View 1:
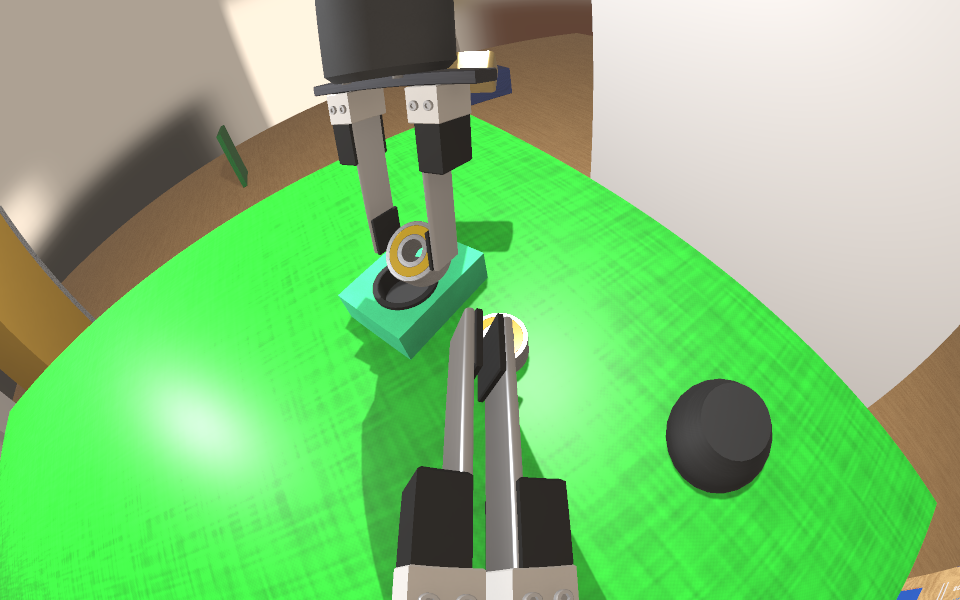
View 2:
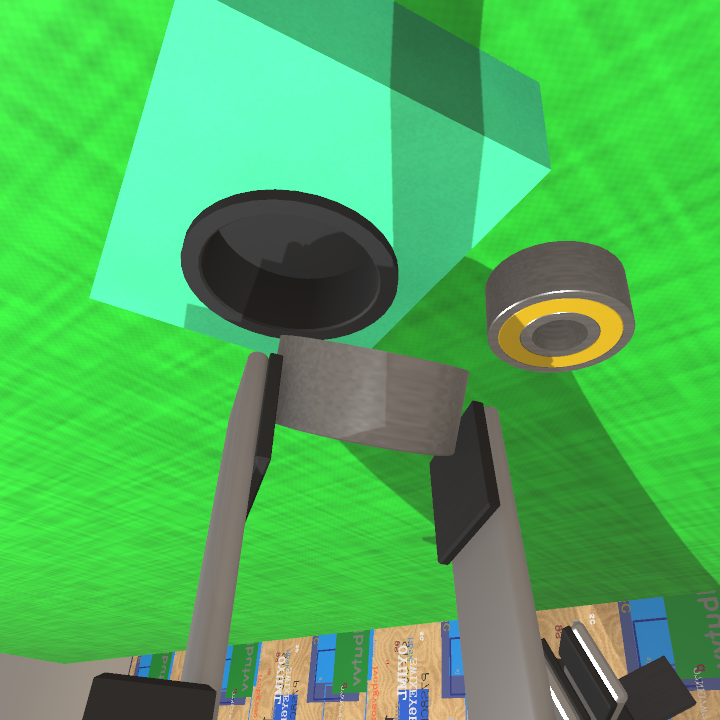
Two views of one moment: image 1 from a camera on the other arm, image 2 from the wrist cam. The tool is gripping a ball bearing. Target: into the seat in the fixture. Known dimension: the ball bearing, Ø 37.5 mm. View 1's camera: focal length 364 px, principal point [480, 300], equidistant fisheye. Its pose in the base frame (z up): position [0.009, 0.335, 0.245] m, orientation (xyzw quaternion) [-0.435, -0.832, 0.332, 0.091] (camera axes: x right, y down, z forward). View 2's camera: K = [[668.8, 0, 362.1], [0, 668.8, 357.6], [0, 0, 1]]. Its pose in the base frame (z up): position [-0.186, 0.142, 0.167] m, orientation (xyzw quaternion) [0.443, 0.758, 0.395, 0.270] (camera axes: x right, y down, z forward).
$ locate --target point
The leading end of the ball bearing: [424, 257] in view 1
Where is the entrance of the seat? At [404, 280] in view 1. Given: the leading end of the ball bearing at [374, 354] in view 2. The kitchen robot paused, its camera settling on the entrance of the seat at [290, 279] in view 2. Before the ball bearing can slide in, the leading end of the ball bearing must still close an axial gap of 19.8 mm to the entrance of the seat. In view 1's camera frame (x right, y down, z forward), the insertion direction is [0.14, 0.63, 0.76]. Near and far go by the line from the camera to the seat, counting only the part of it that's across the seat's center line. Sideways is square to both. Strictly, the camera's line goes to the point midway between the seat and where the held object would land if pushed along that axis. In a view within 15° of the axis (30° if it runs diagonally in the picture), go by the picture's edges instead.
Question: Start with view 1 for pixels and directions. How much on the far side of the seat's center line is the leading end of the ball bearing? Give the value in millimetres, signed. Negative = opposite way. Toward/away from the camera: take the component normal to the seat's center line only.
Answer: -8.1
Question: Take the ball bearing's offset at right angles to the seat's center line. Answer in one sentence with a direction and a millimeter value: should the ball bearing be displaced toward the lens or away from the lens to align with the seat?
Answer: It should be displaced 8.1 mm away from the lens.
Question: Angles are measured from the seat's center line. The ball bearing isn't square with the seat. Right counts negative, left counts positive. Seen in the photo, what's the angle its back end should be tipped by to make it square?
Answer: -23°
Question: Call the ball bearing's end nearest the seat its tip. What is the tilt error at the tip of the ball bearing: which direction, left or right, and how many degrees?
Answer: Right, 23°
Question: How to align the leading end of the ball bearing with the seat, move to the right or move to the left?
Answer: Left
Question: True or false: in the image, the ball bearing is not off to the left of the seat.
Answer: True
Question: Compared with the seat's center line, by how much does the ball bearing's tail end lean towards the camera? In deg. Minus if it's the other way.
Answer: 23
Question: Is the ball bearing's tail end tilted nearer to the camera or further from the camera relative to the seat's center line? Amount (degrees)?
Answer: 23 deg nearer
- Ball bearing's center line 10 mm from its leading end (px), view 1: [416, 253]
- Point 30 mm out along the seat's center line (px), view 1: [391, 248]
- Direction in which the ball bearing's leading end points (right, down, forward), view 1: [0.34, 0.16, 0.93]
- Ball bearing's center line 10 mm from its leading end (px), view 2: [365, 404]
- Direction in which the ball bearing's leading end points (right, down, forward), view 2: [0.19, -0.98, 0.03]
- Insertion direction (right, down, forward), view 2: [0.06, -0.84, 0.54]
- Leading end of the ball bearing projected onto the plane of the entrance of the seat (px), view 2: [379, 276]
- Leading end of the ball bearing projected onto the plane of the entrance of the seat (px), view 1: [431, 278]
